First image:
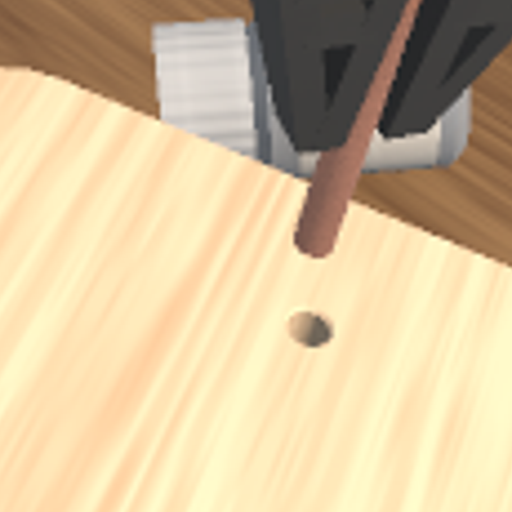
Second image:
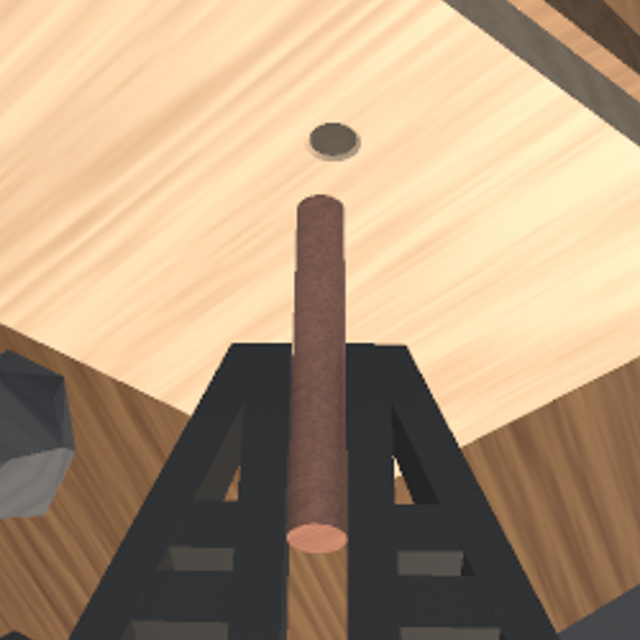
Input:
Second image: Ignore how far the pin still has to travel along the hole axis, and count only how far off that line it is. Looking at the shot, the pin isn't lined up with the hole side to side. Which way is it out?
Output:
Left
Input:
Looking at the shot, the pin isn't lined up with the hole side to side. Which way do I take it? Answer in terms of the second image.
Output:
Right
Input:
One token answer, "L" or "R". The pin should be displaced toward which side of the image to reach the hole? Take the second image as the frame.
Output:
R
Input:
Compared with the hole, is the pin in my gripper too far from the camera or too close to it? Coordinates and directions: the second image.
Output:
It's too close to the camera.
